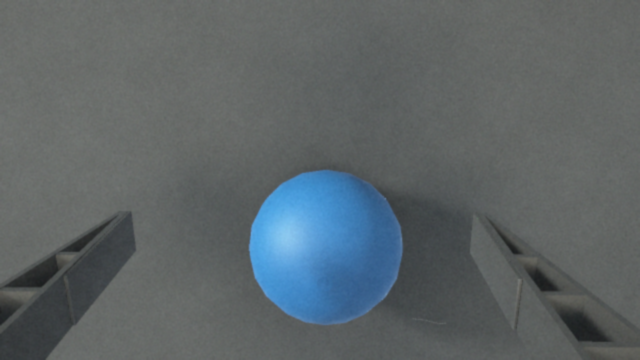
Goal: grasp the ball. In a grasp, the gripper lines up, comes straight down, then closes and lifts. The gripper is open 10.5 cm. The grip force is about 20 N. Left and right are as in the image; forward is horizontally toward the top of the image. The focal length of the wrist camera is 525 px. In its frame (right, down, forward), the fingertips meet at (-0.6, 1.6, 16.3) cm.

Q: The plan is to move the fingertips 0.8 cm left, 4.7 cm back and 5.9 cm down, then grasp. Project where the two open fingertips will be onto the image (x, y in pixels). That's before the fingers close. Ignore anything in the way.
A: (174, 272) and (409, 274)

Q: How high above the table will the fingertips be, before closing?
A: 4.3 cm

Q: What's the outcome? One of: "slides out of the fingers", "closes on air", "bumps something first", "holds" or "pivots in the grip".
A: holds

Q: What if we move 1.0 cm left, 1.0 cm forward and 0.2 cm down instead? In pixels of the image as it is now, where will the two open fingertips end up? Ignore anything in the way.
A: (99, 198) and (439, 199)

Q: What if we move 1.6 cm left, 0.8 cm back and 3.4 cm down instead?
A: (125, 213) and (402, 214)
